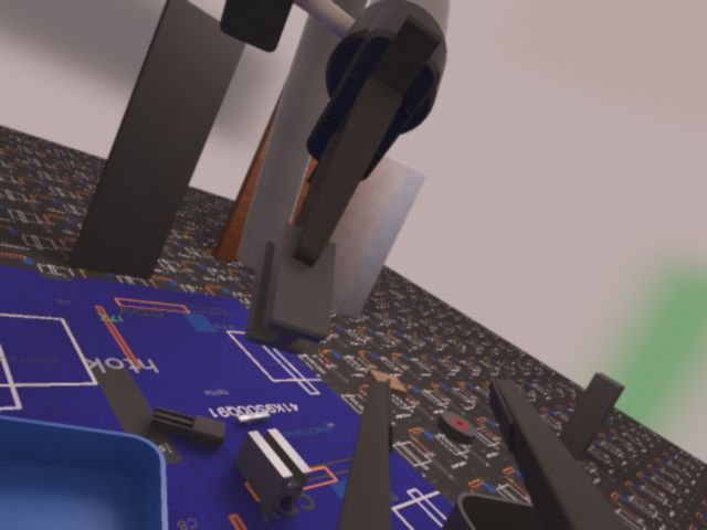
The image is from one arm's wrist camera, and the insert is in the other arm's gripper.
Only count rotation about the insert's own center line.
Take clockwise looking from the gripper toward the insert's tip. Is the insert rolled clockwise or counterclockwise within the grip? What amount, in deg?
Counterclockwise, 8 degrees
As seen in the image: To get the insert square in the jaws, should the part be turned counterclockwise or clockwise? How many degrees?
Counterclockwise, 8 degrees
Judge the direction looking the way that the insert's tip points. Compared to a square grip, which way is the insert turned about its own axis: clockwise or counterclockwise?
Counterclockwise
